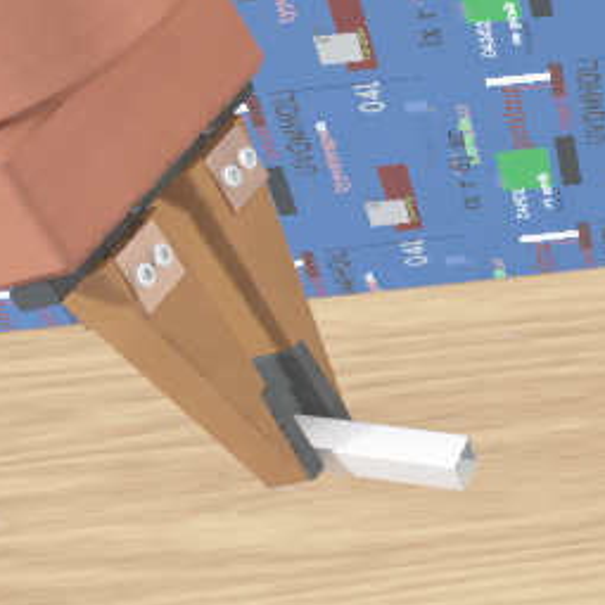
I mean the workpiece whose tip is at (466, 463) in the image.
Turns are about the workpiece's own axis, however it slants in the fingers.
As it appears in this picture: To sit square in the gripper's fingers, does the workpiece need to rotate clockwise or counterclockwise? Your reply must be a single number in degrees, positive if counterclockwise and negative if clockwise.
-12

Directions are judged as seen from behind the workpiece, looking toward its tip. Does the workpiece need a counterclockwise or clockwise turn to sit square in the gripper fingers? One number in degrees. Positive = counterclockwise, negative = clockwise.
12
